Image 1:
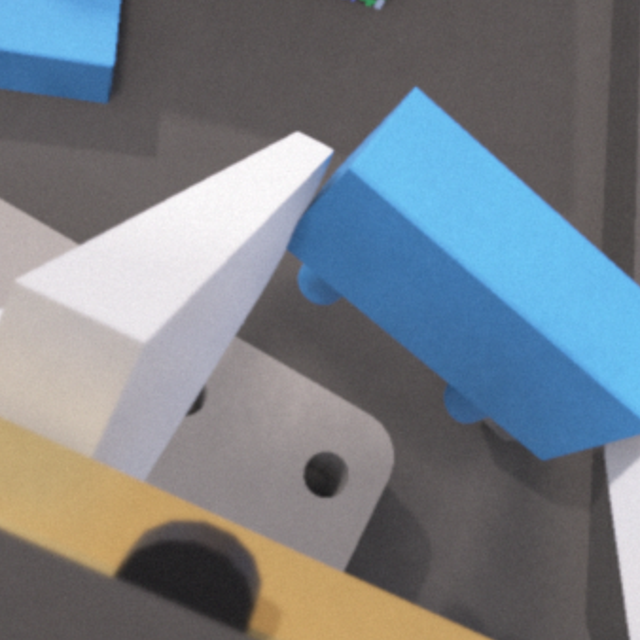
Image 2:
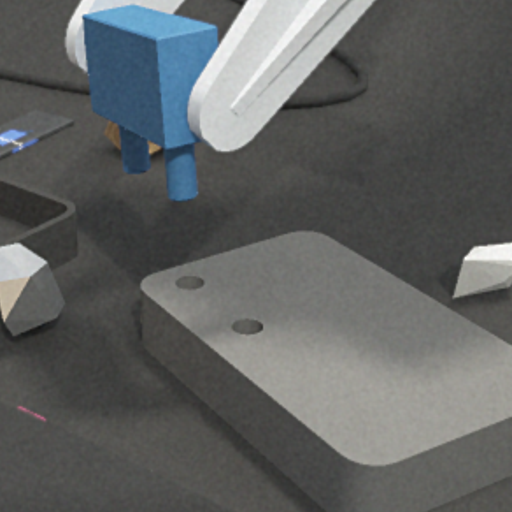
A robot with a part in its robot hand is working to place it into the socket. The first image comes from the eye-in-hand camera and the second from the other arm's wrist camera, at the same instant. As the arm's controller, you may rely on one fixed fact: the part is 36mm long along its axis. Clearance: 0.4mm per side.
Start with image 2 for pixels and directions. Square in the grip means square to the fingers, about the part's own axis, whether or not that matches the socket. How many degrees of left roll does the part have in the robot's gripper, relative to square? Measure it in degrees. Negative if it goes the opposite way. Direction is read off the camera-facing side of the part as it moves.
10

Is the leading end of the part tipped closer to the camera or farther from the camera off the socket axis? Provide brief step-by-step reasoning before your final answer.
Leading end at (159, 183)
30 mm back along its center line: (147, 50)
If it were straight, that would be at (157, 53)
The difference has a component of 4.2 px farther from the camera
At about 1.43 px/mm, that's 4.2 / 1.43 = 2.9 mm
Its rear end leans asin(2.9 / 30) = 6° that way, so its leading end points closer to the camera
=> closer

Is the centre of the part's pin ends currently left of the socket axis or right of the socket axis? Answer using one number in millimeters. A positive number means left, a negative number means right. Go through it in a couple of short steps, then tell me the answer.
Leading end at (159, 183), socket at (217, 303)
Gap along the axis ≈ 31.4 mm
Pushed straight in, it lands at (160, 302)
Its miss has a component of 56.8 px left
Scale that way ≈ 4.07 px/mm
Offset = 56.8 / 4.07 = 14.0 mm
=> 14.0

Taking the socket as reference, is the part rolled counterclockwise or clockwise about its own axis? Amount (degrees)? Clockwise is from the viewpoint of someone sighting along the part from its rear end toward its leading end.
clockwise, 6°
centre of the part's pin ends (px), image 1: (392, 342)
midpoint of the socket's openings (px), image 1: (255, 434)
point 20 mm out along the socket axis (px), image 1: (283, 403)
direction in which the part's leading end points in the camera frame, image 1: [-0.49, 0.33, 0.81]
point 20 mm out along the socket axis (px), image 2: (219, 229)
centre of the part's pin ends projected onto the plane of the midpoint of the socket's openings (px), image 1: (333, 399)

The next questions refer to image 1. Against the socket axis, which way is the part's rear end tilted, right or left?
right

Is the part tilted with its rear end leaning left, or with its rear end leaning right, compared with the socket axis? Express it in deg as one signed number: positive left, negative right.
-7
